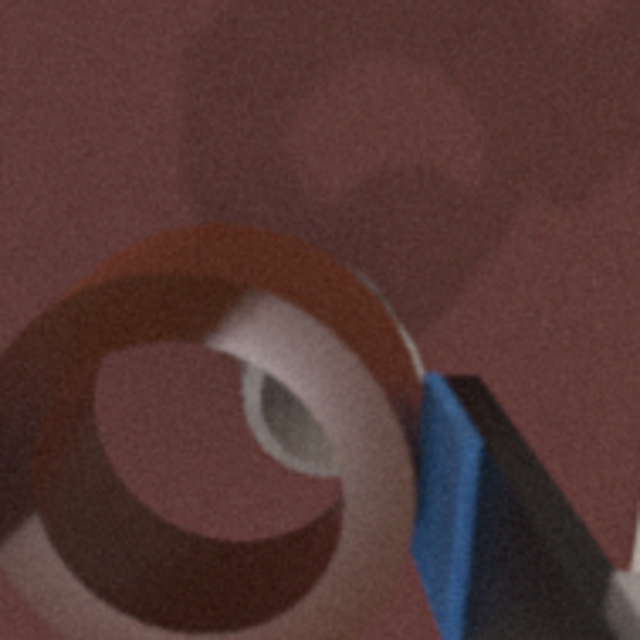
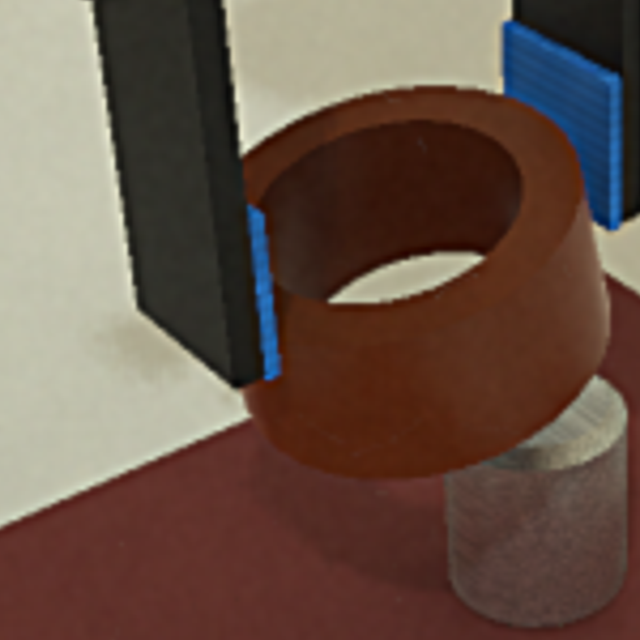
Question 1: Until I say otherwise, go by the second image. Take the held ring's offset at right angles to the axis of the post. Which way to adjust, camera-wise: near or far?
Far.
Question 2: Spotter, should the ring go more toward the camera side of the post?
No
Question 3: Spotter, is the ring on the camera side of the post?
Yes
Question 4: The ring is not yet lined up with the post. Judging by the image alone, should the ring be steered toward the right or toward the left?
Toward the right
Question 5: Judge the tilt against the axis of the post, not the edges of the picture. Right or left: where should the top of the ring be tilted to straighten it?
right
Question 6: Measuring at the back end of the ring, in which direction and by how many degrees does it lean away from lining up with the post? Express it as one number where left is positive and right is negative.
+9°
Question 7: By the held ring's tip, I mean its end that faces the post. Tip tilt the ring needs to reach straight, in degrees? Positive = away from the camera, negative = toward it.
-9°
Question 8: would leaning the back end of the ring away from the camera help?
yes
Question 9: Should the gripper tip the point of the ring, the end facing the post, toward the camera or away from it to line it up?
Toward the camera
